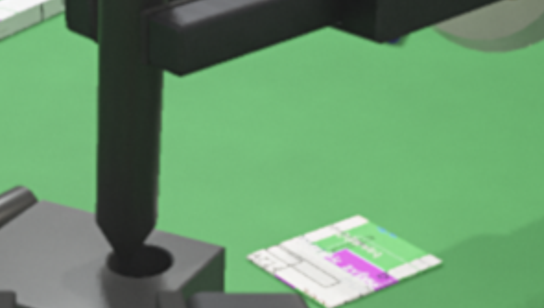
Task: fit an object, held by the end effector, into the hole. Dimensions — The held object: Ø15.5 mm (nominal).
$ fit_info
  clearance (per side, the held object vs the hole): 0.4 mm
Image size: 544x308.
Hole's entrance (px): [139, 260]
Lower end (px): [125, 254]
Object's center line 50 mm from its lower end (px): [131, 61]
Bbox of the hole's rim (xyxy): [107, 244, 172, 276]
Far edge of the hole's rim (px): [139, 244]
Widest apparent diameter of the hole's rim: 65 px
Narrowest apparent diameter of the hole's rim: 32 px
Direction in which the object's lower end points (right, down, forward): [-0.01, 0.88, 0.48]
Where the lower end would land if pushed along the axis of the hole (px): [125, 255]

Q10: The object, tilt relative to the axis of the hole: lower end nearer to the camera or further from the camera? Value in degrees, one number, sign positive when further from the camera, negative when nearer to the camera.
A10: -3

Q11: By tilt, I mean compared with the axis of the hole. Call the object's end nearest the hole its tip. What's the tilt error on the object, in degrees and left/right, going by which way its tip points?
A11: 3° left

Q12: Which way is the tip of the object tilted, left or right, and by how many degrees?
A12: Left, 3 degrees

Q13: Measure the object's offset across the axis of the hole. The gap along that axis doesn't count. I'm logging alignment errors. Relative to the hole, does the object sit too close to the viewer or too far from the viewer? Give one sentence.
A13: It sits too far from the viewer.

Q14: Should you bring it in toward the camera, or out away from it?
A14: In toward the camera
